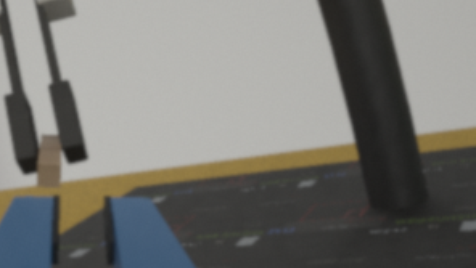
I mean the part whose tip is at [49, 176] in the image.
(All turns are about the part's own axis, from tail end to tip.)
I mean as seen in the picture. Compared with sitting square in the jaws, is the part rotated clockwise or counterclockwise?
Clockwise
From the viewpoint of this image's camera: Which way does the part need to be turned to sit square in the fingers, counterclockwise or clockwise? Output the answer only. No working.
Counterclockwise
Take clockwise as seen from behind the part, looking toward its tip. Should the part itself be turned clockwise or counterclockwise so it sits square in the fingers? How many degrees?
18 degrees clockwise
